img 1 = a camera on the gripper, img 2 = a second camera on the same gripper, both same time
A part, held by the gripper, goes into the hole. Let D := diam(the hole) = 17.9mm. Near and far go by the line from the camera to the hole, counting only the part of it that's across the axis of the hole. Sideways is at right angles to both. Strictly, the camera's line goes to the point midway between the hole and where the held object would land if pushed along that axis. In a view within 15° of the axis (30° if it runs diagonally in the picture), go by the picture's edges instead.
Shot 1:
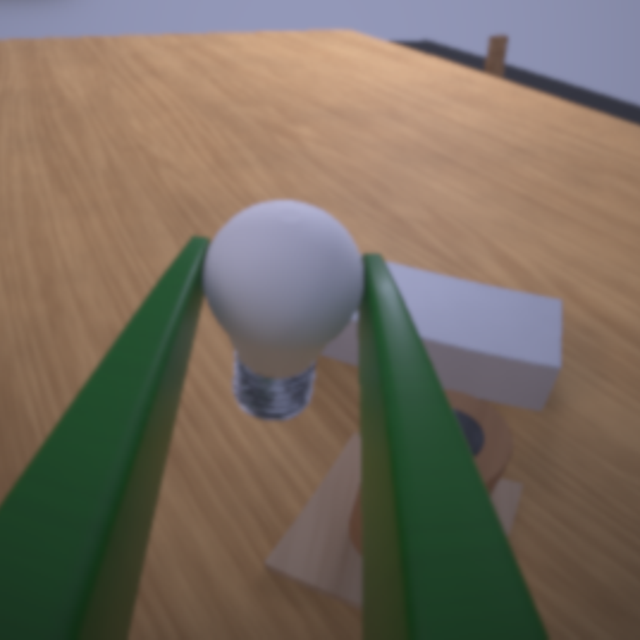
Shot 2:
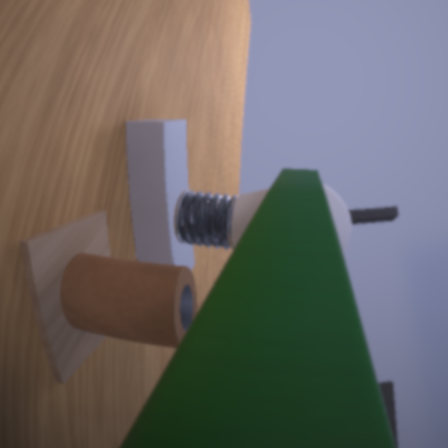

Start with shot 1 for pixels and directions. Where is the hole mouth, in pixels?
(445, 434)
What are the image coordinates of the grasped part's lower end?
(271, 393)
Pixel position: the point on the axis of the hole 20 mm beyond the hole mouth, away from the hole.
(468, 373)
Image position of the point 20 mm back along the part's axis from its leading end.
(277, 334)
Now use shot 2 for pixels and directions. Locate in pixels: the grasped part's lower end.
(183, 216)
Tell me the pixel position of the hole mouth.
(187, 307)
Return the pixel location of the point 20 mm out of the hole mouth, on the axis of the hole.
(243, 311)
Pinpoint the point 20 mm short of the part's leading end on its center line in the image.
(248, 224)
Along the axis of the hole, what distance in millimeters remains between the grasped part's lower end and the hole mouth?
5.2 mm
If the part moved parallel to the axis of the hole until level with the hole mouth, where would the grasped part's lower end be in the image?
(167, 215)
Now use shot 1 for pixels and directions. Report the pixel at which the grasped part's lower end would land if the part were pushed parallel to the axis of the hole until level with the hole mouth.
(270, 408)
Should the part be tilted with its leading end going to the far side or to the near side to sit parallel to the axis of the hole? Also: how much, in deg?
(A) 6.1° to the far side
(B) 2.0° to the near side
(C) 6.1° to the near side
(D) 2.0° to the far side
C
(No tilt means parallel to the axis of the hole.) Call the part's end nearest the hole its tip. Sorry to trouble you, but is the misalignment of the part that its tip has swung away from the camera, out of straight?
Yes
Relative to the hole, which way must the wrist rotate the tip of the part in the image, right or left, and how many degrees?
Right, 1.9 degrees
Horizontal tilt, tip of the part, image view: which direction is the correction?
Right
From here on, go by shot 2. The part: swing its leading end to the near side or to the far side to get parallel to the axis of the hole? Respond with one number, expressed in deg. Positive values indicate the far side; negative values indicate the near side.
-3.8
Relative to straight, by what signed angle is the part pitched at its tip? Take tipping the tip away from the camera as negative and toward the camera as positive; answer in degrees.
-3.8°
